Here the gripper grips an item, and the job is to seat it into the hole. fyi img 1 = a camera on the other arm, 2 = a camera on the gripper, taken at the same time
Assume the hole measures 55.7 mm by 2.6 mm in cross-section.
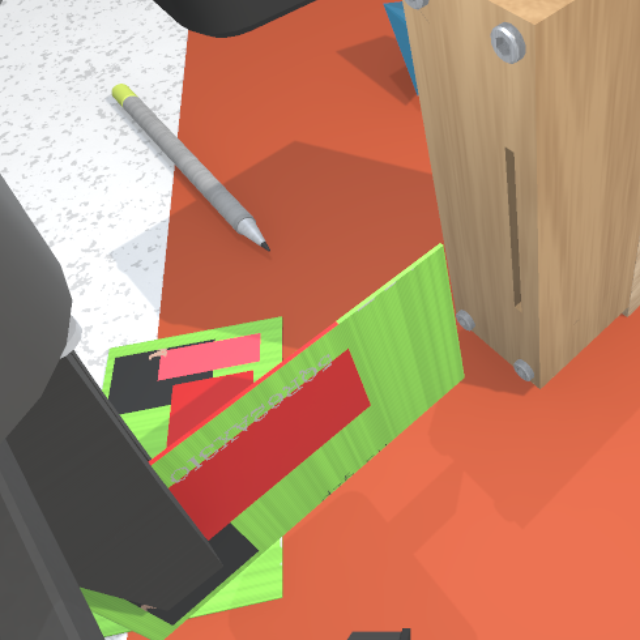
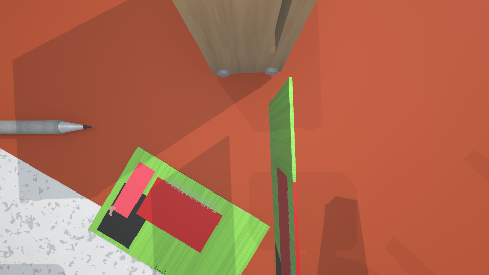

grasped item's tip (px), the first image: (454, 318)
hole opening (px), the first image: (514, 240)
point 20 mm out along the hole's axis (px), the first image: (448, 292)
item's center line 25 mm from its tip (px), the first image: (367, 389)
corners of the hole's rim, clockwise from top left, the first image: (504, 146), (514, 152), (521, 312), (514, 307)
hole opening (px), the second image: (280, 24)
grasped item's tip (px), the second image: (277, 94)
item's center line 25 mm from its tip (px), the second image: (279, 166)
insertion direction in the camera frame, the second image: [-0.04, -1.00, -0.01]
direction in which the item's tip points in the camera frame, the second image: [-0.04, -1.00, -0.01]
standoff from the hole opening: 19.3 mm
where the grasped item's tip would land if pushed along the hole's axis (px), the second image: (274, 38)
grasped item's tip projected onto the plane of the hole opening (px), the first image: (514, 269)
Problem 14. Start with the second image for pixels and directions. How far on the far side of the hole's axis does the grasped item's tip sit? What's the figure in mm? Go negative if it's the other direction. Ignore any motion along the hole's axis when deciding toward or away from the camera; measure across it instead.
+11.2
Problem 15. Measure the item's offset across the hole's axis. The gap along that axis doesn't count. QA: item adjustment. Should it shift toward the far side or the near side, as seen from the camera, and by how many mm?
Near side, 11.2 mm
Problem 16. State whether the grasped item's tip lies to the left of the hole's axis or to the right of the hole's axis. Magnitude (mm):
2.0 mm left
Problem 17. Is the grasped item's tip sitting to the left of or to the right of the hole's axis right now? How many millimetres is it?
2.0 mm left
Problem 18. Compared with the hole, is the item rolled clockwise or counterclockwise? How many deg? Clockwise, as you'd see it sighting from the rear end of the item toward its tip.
1° clockwise
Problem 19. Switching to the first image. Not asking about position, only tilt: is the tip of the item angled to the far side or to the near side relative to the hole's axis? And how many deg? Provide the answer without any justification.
0°
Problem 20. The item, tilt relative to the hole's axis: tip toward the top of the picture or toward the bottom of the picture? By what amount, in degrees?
0°
